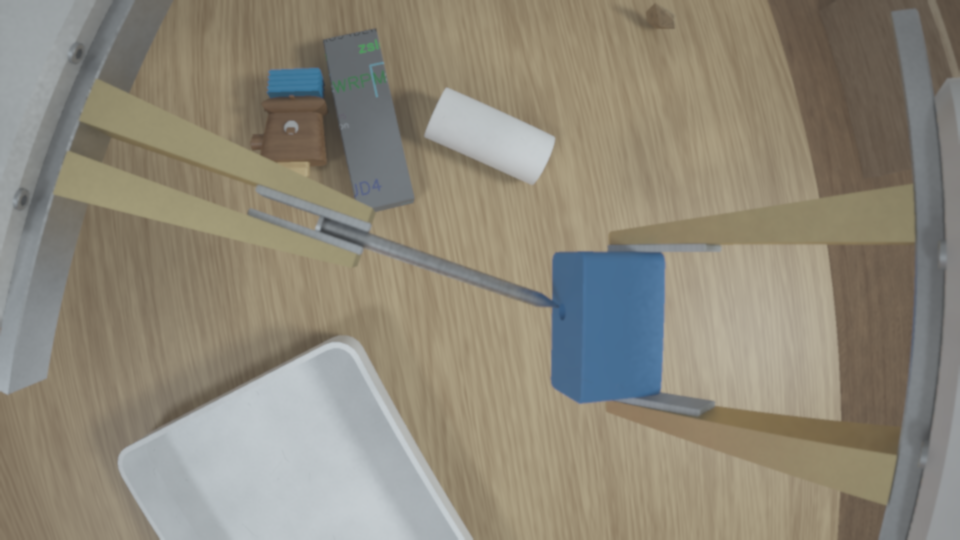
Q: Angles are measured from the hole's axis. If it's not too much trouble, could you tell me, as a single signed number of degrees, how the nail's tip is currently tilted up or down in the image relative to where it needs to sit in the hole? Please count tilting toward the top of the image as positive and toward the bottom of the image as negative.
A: -19°
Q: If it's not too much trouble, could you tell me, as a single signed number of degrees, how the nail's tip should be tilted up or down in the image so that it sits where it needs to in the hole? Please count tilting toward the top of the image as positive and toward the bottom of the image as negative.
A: +19°
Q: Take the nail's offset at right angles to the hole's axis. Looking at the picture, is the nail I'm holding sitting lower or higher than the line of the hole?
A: higher
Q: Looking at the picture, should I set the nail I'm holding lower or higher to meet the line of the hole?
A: lower
